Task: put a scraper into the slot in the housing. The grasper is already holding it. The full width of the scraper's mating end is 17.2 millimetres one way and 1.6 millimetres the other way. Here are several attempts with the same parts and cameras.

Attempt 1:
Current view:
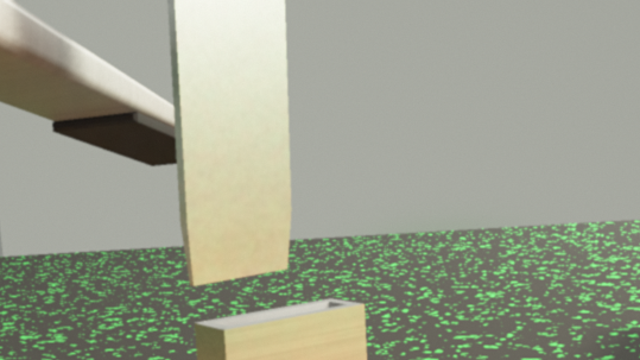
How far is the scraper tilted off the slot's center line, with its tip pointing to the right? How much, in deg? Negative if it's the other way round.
-1
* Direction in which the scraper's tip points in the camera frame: [0.04, 0.97, 0.22]

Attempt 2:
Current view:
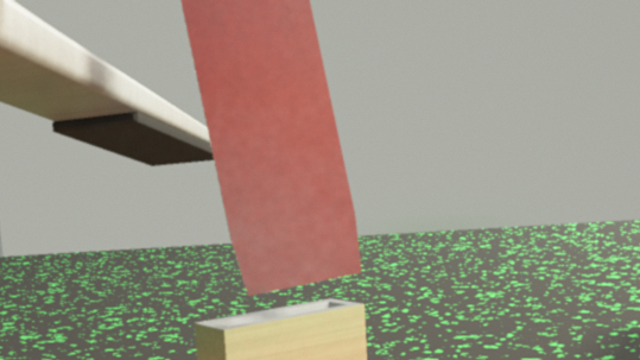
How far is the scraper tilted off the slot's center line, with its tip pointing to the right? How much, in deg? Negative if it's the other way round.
9
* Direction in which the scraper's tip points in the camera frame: [0.21, 0.98, -0.02]

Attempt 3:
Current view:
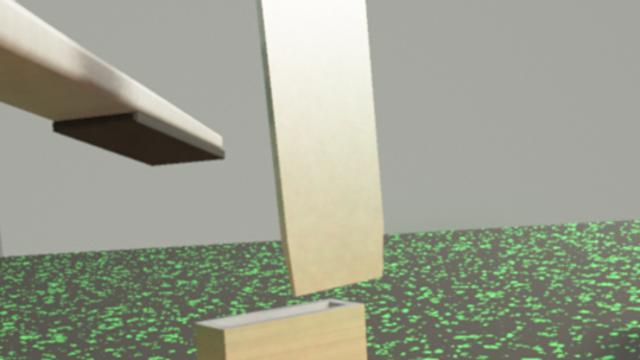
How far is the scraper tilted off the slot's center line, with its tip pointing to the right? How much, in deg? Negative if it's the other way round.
3
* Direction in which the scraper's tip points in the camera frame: [0.11, 0.97, 0.19]

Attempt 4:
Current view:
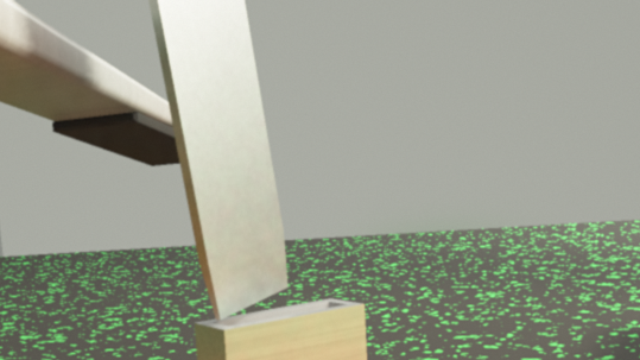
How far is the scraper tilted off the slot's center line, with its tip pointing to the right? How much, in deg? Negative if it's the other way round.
6
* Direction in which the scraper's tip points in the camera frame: [0.18, 0.95, 0.24]

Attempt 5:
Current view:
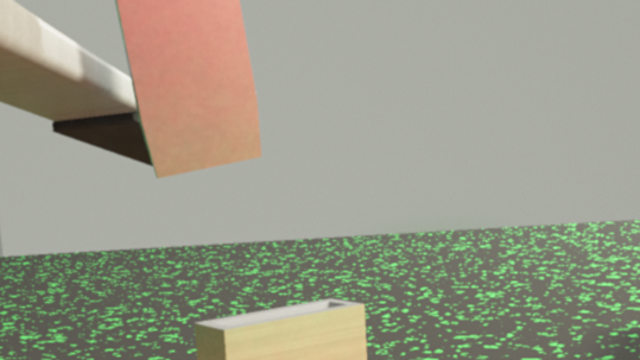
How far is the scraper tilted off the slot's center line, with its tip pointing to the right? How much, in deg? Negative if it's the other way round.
7
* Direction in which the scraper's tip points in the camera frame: [0.18, 0.96, 0.22]

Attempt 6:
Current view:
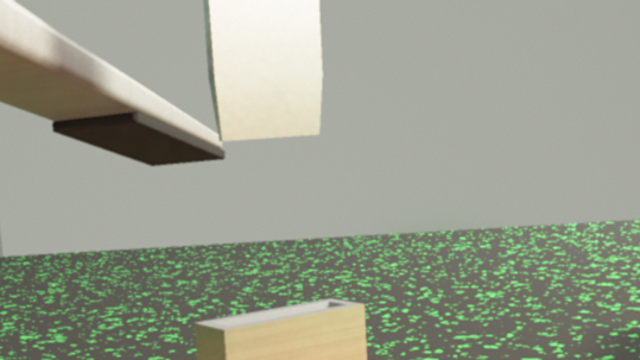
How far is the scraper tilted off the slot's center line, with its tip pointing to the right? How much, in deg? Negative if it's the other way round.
0
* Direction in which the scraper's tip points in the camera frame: [0.07, 0.98, 0.18]
